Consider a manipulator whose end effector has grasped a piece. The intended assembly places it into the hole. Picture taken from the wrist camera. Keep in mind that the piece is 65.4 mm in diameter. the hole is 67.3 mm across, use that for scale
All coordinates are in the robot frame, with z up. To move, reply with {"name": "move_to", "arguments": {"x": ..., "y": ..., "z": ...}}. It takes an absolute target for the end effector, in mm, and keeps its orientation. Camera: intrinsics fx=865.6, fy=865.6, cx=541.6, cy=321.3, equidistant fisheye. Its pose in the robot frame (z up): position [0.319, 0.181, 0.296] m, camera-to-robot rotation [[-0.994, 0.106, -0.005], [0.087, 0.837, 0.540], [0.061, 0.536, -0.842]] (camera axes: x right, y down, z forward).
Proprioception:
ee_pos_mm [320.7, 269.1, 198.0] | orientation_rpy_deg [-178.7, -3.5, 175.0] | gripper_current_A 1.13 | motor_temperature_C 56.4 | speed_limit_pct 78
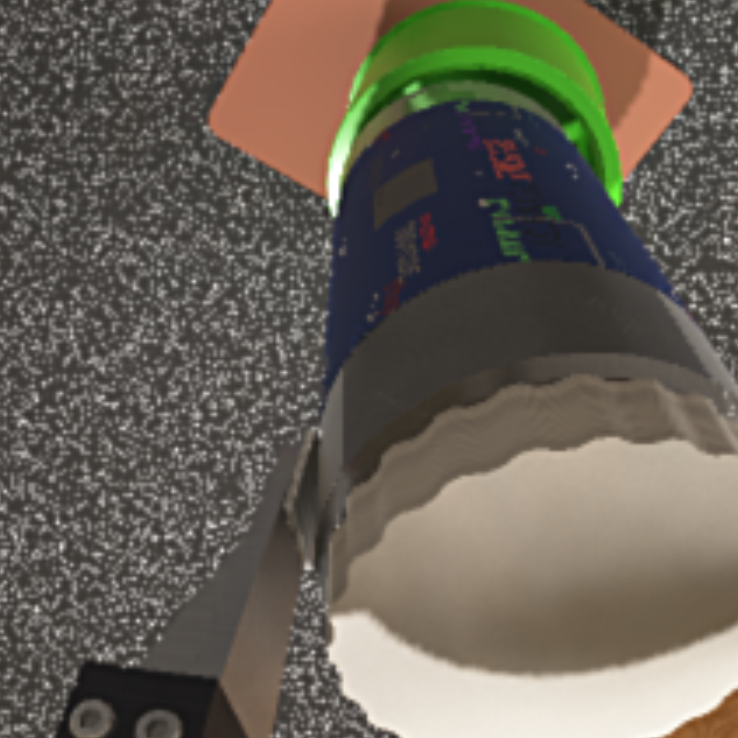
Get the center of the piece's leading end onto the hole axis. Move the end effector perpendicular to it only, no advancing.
{"name": "move_to", "arguments": {"x": 317.2, "y": 269.6, "z": 198.0}}
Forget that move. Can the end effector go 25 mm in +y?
{"name": "move_to", "arguments": {"x": 320.7, "y": 294.1, "z": 198.0}}
